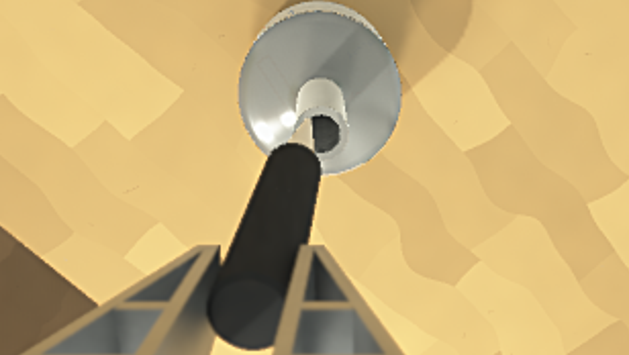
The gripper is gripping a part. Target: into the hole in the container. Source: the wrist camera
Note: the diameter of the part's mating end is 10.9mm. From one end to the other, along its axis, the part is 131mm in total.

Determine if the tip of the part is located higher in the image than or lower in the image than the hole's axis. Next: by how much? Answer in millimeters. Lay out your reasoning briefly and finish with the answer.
Tip at [308, 121], hole at [321, 134]
Gap along the axis ≈ 6.9 mm
Pushed straight in, it lands at [308, 116]
Its miss has a component of 17.8 px up in the image
Scale that way ≈ 3.08 px/mm
Offset = 17.8 / 3.08 = 5.8 mm
So: 5.8 mm higher
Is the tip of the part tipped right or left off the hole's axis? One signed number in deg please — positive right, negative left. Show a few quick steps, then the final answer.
Tip at [308, 121]
50 mm back along its center line: [294, 167]
If it were straight, that would be at [306, 165]
The difference has a component of 11.9 px left
At about 3.96 px/mm, that's 11.9 / 3.96 = 3.0 mm
Its tail end leans asin(3.0 / 50) = 3° that way, so its tip points right
So: 3
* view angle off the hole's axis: 13°
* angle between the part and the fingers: 0°
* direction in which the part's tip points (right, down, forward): [0.00, -0.42, 0.91]
